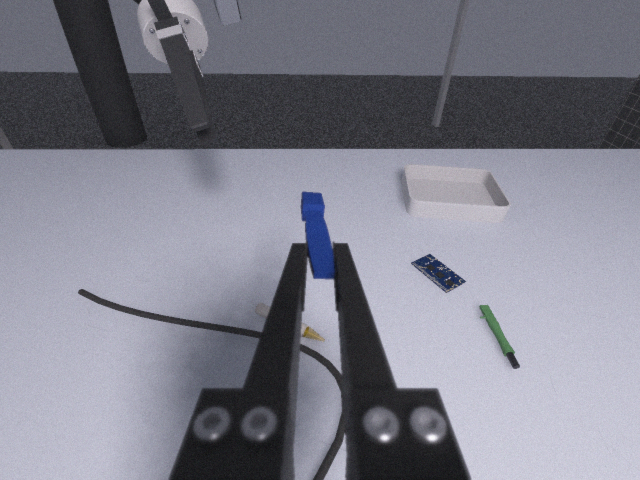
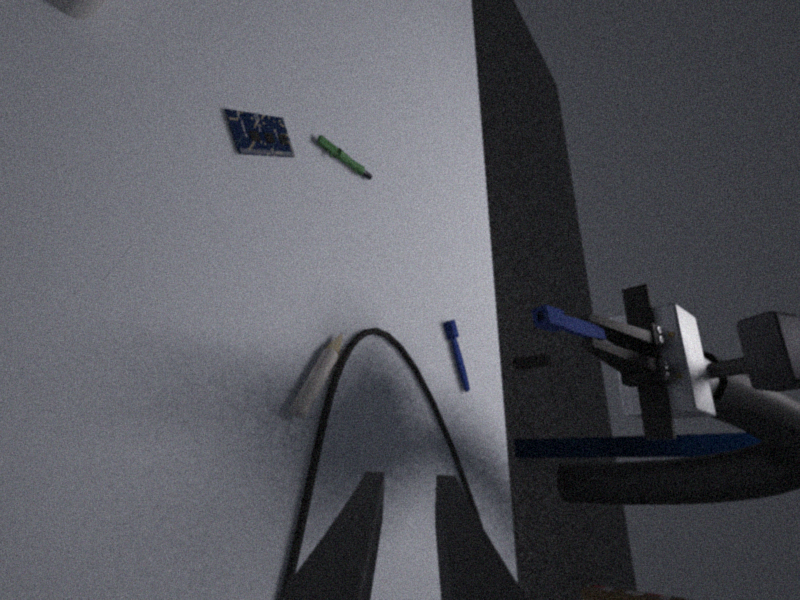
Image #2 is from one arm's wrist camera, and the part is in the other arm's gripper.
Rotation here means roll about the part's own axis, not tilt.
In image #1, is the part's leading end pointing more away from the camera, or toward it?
away

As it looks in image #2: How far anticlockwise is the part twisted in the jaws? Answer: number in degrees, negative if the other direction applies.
6
